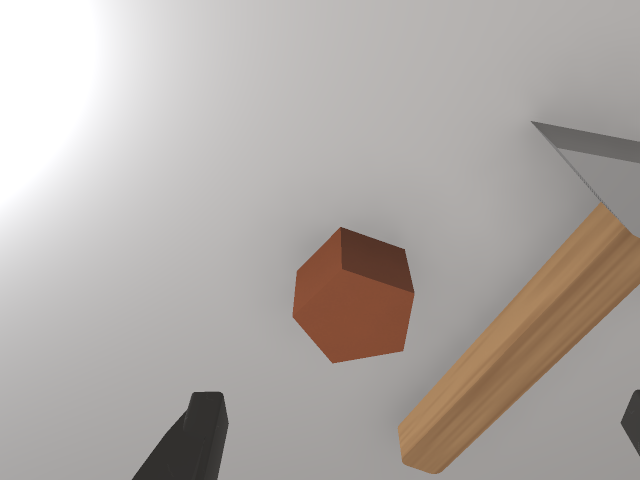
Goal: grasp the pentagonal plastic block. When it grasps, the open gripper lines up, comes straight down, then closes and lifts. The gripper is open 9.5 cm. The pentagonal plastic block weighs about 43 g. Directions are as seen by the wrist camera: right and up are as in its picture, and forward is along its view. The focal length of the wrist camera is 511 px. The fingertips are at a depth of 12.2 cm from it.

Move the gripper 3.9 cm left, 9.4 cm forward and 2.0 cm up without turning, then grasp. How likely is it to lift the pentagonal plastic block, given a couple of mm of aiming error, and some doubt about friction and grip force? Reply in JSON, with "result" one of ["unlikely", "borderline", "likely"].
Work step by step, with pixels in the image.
Open fingertips: (175, 289) and (398, 286)
Their height above the table: 1.3 cm
Way in: a finger hits the pentagonal plastic block at (406, 303).
Answer: {"result": "unlikely"}

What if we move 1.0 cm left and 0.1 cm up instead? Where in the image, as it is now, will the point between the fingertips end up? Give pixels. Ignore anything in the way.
(380, 404)

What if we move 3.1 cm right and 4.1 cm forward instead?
(494, 365)

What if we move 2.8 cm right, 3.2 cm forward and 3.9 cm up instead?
(496, 244)
